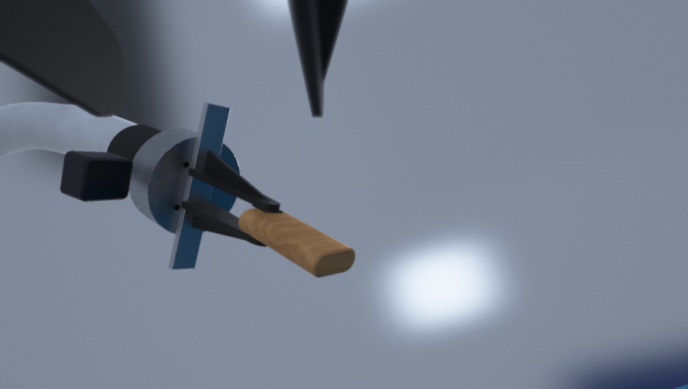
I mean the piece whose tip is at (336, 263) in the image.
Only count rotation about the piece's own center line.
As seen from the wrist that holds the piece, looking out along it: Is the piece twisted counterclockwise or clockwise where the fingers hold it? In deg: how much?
clockwise, 6 degrees
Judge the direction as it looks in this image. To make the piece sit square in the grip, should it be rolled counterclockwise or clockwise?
clockwise
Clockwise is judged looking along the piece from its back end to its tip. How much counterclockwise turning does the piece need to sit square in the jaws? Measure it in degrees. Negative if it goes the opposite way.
+6
